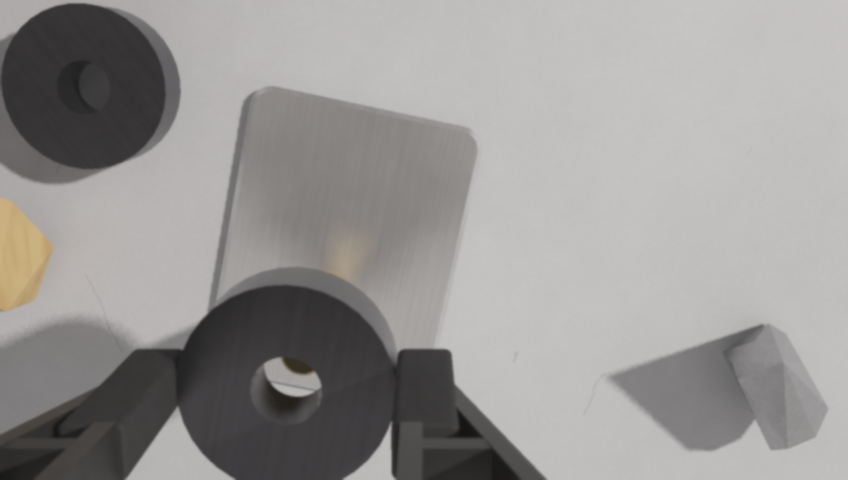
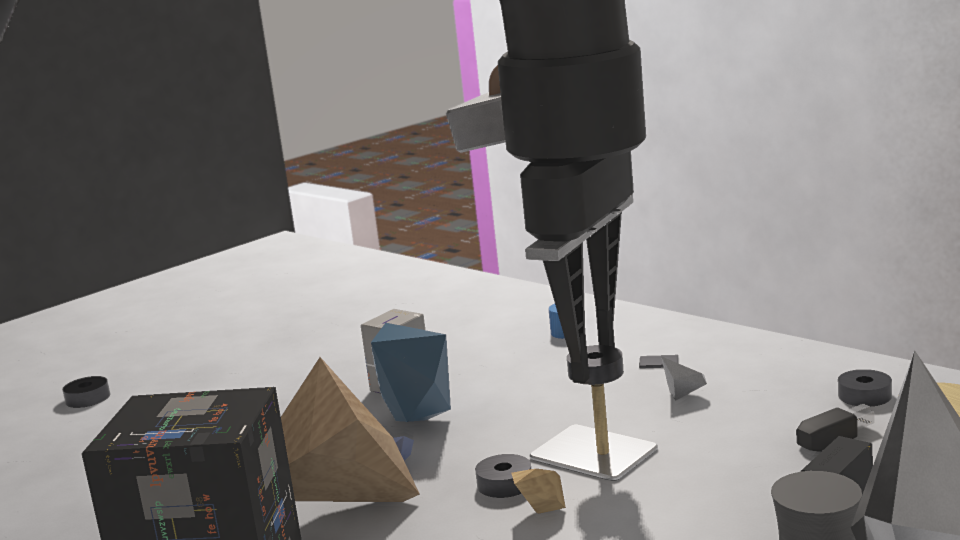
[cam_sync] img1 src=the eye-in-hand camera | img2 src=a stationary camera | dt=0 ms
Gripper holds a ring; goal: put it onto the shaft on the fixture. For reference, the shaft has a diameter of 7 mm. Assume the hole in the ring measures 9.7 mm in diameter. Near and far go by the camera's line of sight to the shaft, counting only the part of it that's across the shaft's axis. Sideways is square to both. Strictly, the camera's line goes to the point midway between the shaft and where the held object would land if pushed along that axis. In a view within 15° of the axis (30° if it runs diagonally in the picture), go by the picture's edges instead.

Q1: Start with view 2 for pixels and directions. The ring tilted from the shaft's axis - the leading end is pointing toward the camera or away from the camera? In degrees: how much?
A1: 0°
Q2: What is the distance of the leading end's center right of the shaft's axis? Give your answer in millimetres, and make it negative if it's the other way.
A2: -0.4
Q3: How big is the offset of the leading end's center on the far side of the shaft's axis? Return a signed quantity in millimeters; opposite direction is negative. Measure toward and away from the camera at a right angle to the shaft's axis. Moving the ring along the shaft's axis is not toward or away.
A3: 0.2
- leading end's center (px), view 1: [297, 365]
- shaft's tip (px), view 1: [302, 355]
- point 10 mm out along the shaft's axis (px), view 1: [292, 378]
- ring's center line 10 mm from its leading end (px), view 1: [286, 389]
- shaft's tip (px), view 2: [597, 383]
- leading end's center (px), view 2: [595, 373]
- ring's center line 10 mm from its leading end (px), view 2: [594, 356]
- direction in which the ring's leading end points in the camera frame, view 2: [0.11, 0.95, 0.30]
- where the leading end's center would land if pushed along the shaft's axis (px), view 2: [596, 383]
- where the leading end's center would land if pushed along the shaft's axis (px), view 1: [302, 352]
